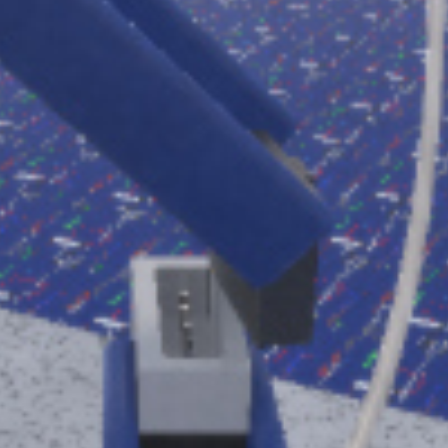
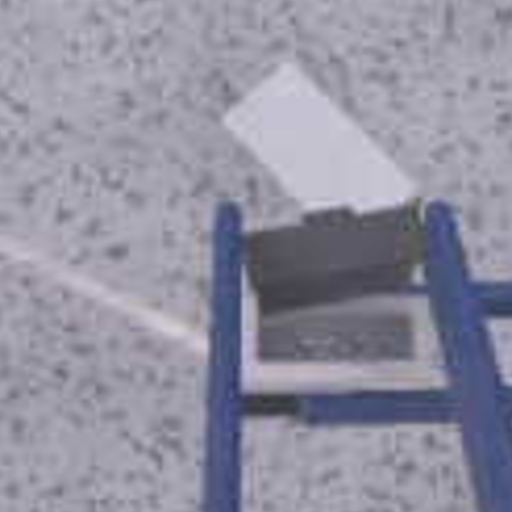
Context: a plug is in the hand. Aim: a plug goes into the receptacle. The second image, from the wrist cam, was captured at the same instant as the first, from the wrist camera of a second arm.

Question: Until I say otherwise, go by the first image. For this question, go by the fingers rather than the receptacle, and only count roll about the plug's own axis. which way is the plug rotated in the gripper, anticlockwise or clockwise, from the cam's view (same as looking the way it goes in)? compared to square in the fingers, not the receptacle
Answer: anticlockwise
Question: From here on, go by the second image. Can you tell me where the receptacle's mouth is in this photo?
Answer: [335, 338]
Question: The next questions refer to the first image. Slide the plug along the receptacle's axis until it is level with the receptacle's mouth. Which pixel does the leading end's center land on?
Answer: [257, 306]
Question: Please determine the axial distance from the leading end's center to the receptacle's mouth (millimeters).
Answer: 0.3
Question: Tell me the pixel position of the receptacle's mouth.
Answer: [188, 309]
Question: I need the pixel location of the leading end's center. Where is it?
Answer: [257, 303]
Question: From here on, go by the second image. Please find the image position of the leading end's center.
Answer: [329, 281]
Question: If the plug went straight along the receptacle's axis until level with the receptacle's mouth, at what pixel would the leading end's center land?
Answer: [328, 281]
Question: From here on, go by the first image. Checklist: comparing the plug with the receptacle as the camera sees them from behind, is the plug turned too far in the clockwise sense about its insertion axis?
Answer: No
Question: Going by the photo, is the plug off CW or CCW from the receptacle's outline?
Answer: It's off 10° CCW.
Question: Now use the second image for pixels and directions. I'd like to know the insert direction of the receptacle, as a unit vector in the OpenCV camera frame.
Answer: [-0.01, 0.45, 0.89]
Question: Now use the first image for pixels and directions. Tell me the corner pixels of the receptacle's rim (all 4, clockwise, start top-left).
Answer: [154, 267], [210, 266], [225, 357], [162, 357]
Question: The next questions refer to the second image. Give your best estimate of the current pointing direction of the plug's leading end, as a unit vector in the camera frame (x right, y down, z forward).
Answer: [0.00, 0.45, 0.89]
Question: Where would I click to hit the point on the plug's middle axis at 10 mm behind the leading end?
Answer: [333, 256]
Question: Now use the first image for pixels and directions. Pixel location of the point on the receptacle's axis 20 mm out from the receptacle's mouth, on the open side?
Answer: [194, 113]
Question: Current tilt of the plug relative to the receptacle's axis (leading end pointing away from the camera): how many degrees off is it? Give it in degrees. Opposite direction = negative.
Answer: -1
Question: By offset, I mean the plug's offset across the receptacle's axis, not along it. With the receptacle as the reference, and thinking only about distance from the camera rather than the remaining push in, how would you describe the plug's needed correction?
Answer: Closer to the camera
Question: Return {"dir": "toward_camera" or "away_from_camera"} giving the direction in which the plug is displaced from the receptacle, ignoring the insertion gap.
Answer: {"dir": "away_from_camera"}
